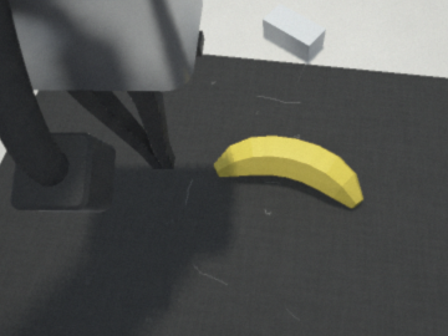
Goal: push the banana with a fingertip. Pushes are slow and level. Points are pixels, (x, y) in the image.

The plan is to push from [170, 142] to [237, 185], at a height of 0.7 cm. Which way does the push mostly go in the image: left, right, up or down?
right

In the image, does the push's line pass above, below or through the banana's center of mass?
Below it

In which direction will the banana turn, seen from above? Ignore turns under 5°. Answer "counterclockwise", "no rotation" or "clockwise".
counterclockwise
